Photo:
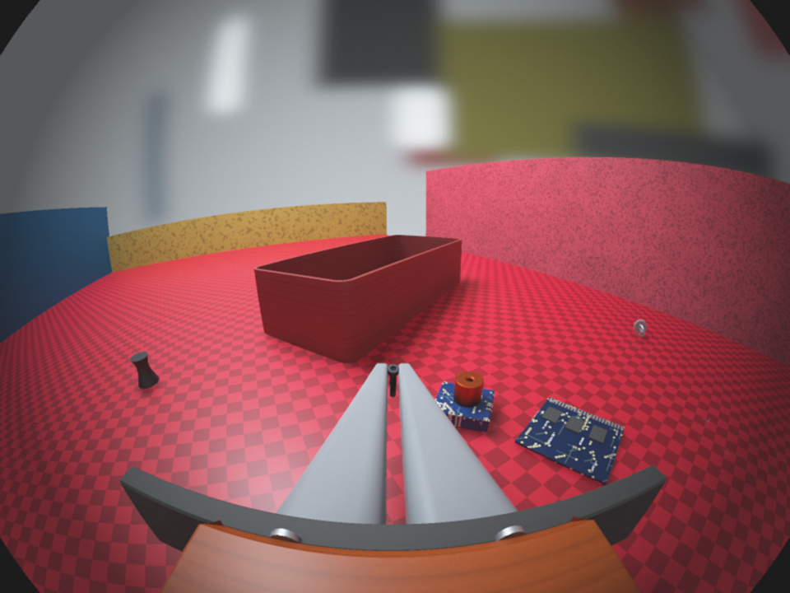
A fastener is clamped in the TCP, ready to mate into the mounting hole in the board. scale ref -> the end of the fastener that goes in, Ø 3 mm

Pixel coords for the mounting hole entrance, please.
(469, 378)
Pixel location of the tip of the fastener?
(392, 394)
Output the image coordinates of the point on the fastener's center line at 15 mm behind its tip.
(393, 374)
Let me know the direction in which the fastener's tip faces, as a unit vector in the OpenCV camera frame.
[-0.02, 0.79, 0.61]
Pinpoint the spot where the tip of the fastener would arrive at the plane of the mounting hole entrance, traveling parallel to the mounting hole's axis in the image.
(392, 399)
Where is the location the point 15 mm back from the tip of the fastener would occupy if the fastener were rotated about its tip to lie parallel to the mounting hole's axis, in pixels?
(392, 366)
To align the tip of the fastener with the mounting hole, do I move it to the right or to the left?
Right
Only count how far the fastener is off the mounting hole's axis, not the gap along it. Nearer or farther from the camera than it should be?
nearer
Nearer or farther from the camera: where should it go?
farther
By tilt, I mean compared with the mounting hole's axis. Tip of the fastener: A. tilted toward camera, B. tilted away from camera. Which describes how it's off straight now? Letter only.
B
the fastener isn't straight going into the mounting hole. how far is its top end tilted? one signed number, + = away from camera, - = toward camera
-19°
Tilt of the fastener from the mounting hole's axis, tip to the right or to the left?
Left
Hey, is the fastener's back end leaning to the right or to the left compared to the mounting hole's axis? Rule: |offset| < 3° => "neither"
Right
